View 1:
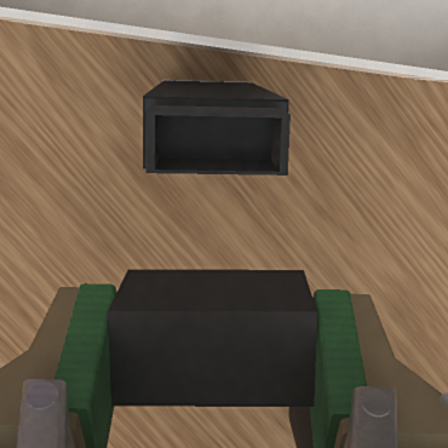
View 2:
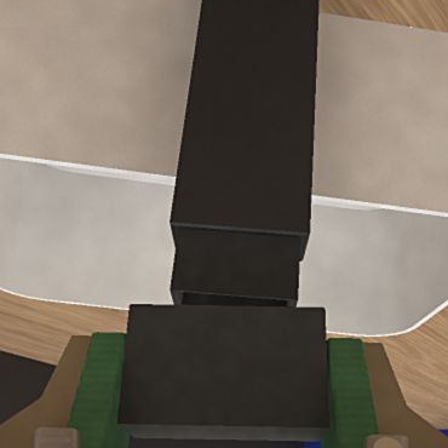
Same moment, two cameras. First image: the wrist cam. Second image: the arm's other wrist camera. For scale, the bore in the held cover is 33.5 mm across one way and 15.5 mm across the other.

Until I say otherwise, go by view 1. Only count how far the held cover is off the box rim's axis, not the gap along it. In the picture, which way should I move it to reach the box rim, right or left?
right
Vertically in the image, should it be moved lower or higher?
Higher
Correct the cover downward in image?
No
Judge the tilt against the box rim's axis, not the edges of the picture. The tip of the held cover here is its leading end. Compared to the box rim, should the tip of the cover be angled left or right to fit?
Left.
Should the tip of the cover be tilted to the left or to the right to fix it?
The tip should be tilted to the left.
